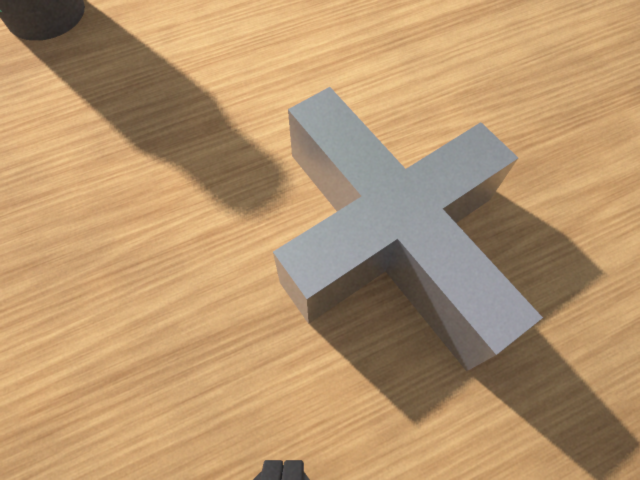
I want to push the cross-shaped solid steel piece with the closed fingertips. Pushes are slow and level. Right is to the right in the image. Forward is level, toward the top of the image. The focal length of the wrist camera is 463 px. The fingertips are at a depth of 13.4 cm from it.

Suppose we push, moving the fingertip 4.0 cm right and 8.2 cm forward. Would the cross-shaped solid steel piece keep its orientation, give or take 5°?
Yes
